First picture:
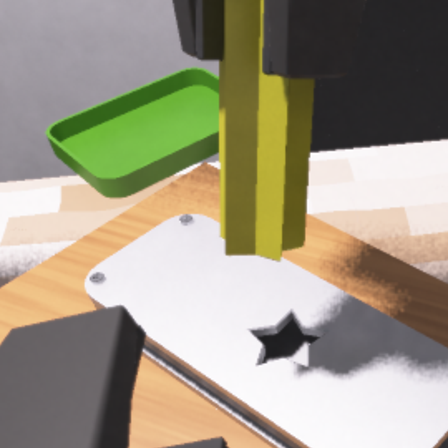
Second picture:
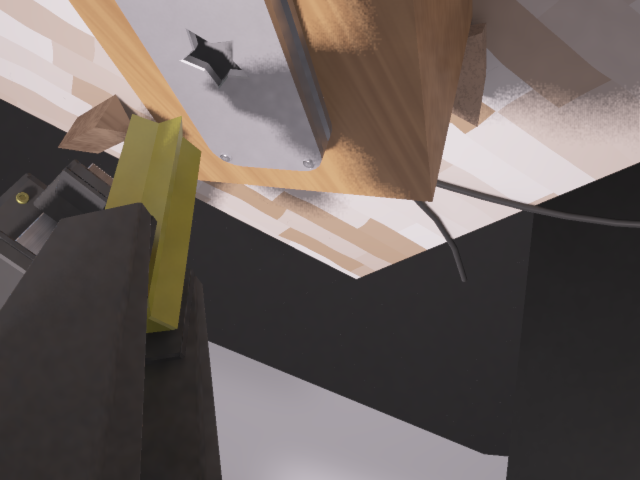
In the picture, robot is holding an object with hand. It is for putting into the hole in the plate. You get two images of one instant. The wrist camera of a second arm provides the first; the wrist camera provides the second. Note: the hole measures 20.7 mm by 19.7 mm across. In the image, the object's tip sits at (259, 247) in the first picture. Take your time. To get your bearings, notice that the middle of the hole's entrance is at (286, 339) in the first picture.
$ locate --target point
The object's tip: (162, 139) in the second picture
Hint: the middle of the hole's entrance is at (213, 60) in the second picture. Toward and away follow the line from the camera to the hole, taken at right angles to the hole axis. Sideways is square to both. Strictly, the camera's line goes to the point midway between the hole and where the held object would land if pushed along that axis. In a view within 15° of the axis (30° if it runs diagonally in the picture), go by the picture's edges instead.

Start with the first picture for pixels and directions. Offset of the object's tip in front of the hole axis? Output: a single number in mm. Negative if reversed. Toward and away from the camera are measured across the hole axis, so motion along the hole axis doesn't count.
0.0
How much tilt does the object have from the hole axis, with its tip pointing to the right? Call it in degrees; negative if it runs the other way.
-12.2
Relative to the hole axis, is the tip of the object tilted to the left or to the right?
Left
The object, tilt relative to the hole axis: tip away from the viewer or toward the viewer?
Toward
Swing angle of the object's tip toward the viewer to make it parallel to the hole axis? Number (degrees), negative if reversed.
-19.2
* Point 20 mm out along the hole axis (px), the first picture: (275, 282)
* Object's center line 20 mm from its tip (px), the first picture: (262, 157)
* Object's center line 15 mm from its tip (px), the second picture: (154, 179)
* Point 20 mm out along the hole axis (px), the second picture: (186, 111)
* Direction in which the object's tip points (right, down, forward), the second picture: [-0.06, -0.77, 0.63]
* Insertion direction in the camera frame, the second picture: [0.27, -0.85, 0.44]
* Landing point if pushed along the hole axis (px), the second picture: (206, 57)
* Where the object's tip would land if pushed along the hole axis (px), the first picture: (278, 341)
